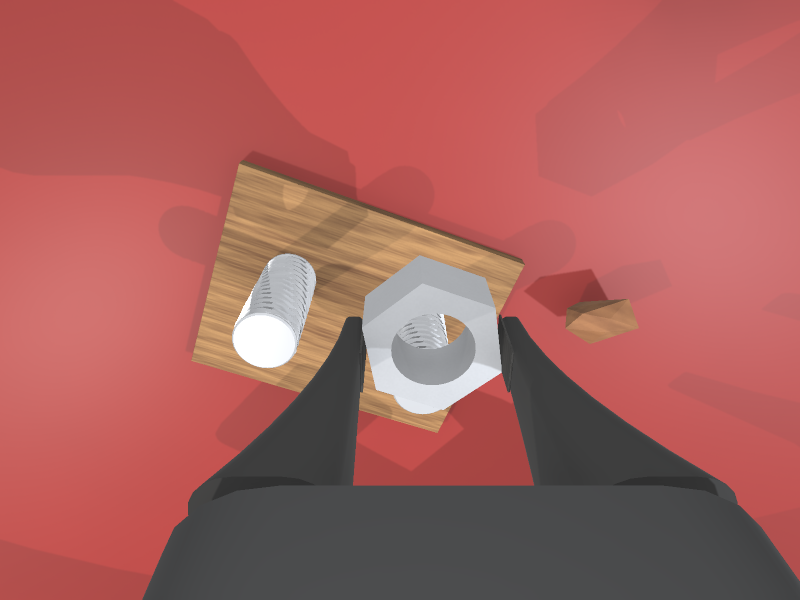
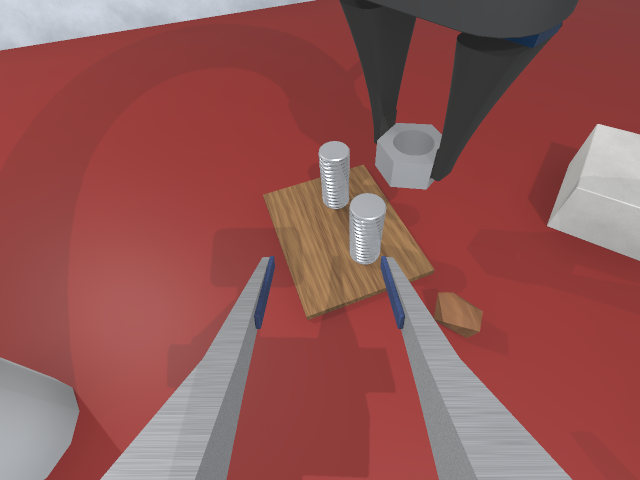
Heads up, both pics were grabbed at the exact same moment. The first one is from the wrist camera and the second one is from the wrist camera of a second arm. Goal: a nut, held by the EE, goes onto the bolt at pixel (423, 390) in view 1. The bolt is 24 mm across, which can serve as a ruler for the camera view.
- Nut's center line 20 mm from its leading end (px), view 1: [433, 349]
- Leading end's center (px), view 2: [408, 167]
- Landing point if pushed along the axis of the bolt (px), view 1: [428, 303]
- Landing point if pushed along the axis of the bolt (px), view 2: [406, 178]
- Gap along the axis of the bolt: 0.95 cm
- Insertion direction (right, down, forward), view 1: [0.00, -0.46, 0.89]
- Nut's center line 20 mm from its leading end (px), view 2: [413, 142]

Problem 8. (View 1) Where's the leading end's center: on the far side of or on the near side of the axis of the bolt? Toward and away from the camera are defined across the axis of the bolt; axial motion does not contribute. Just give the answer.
Near side
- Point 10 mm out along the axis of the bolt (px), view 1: [424, 407]
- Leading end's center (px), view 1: [429, 316]

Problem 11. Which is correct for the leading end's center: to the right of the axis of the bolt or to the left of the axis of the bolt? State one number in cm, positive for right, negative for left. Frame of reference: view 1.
+0.44
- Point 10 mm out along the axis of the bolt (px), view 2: [368, 194]
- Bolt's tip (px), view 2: [367, 205]
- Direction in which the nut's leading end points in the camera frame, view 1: [0.00, -0.46, 0.89]
